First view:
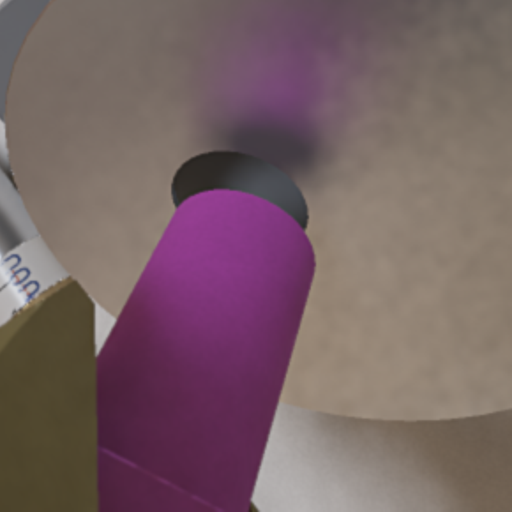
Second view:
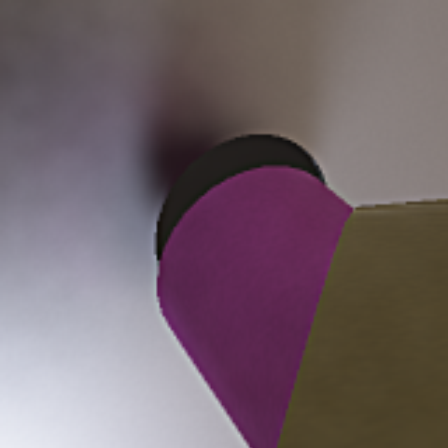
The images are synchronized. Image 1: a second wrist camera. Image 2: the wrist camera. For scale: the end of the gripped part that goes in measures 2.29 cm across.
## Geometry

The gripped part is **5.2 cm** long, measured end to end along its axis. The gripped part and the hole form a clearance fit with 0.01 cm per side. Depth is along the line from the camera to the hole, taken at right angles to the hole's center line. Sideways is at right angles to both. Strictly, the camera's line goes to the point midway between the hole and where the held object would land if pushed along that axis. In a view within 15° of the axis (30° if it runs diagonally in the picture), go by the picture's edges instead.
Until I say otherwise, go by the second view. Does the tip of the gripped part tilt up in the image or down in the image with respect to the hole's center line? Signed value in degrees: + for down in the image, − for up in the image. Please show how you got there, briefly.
Tip at [255, 259]
10 mm back along its center line: [293, 301]
If it were straight, that would be at [293, 295]
The difference has a component of 4.7 px down in the image
At about 9.95 px/mm, that's 4.7 / 9.95 = 0.5 mm
Its tail end leans asin(0.5 / 10) = 3° that way, so its tip points up in the image
So: -3
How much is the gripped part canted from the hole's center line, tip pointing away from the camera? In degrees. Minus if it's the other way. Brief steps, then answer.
If it were straight, the gripped part would be seen about 34° from end-on
It's seen about 38° from end-on
Its tail end leans 38 - 34 = 4° farther from the camera, so its tip points closer to the camera
So: -4
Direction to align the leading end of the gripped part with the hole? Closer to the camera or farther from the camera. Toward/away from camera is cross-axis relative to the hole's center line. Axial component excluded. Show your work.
The second view: tip at [255, 259], hole at [246, 222]
The first view: tip at [240, 250], hole at [238, 205]
Let g be the gap along the axis, d the offset away from the second view's camera, and s the offset downward in the second view
s ≈ 2.4 mm
In the second view it looks 3.6 mm out along the axis: 0.53 g + 0.85 d - 0.02 s = 3.6
In the first view it looks 6.1 mm out along the axis: 0.73 g - 0.13 d - 0.67 s = 6.1
Solving: g = 10.2 mm, d = -2.1 mm
So: Farther
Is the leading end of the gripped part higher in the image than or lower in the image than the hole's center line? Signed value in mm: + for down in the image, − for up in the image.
+2.4
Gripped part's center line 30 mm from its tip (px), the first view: [169, 425]
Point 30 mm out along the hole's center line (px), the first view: [181, 364]
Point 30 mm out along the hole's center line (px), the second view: [364, 326]
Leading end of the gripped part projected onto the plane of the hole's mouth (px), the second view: [222, 228]
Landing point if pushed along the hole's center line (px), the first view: [255, 203]
